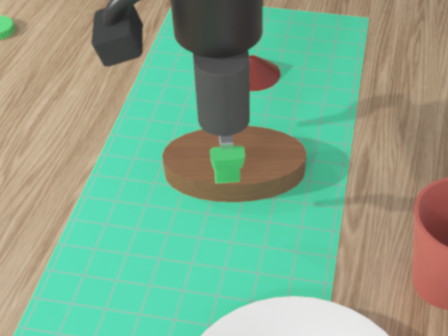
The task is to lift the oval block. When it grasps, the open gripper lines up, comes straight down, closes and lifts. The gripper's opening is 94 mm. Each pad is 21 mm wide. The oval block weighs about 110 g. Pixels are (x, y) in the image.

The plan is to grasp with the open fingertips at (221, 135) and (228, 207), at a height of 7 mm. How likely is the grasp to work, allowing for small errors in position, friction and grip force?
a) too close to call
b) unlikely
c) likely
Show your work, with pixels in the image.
Way in: clear.
The fingers overlap it by 16 mm from their tips.
Width at the pads: 78 mm
Once gripped, the pads press on it head-on.
Weight: about 110 g
Center of mass: (234, 162), 10 mm horizontally from the middle of where it's gripped
The pads can hold that.
Answer: c
